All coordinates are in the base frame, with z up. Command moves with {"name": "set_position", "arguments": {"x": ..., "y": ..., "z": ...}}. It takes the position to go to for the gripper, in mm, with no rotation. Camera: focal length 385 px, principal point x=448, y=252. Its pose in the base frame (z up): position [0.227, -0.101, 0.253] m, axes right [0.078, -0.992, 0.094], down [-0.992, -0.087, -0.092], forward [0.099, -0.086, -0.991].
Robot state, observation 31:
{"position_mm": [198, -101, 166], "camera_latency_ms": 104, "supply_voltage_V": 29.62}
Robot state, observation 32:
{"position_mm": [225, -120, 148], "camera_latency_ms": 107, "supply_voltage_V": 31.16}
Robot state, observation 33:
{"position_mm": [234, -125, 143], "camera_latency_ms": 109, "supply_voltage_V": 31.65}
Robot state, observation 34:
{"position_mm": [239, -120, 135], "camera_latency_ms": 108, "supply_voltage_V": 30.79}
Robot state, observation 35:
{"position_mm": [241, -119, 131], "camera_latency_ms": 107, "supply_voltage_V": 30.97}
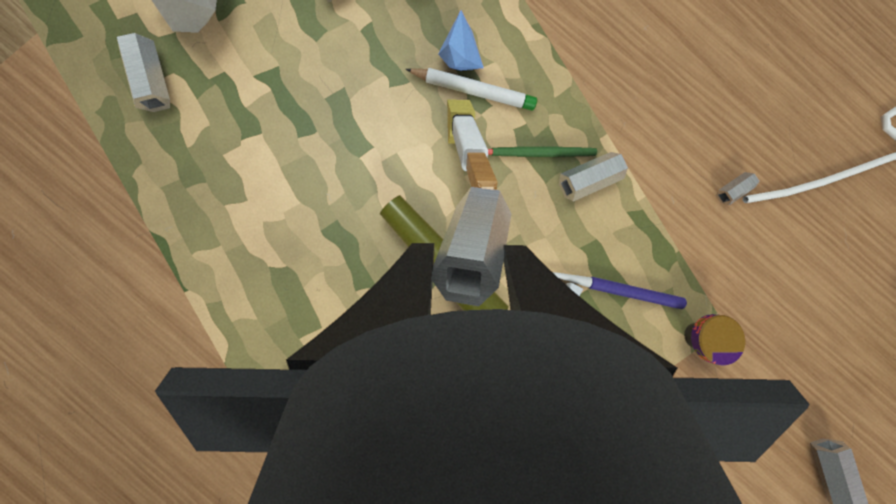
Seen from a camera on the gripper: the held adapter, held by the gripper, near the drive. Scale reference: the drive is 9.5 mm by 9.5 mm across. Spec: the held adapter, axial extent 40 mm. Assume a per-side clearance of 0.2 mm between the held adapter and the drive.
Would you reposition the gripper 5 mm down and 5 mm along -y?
{"name": "set_position", "arguments": {"x": 241, "y": -124, "z": 126}}
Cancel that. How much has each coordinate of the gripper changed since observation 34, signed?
[2, 1, -4]
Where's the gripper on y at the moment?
-119 mm
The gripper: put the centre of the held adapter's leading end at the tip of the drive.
{"name": "set_position", "arguments": {"x": 255, "y": -125, "z": 103}}
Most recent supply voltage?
30.97 V
